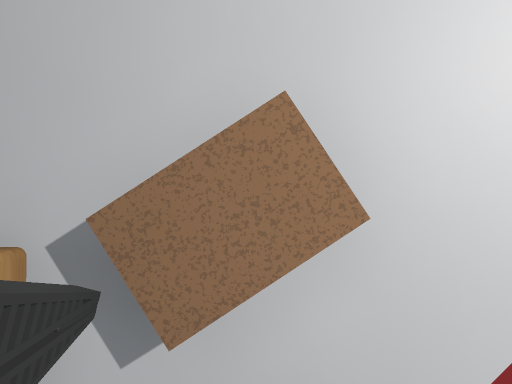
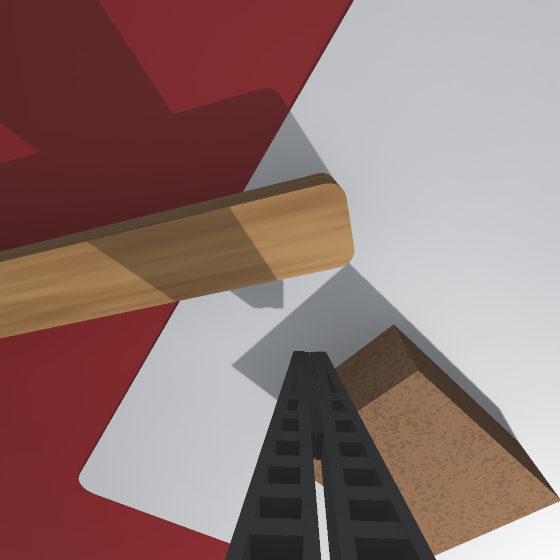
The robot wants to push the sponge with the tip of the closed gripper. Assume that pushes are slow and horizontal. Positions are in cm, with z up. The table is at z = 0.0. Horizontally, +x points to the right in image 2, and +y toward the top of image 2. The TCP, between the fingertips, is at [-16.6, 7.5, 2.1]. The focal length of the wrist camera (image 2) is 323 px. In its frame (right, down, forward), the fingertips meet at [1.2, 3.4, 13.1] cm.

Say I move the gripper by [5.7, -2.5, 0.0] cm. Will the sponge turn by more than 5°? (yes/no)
yes

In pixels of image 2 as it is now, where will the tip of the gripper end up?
[438, 411]

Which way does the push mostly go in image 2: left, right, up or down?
right

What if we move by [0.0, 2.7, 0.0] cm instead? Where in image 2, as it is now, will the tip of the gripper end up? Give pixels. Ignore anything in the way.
[311, 306]

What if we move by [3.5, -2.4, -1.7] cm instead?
[377, 380]

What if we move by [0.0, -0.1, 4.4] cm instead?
[317, 471]

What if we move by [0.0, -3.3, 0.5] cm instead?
[306, 430]

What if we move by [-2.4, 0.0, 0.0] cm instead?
[249, 362]

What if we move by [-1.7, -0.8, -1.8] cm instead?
[270, 350]
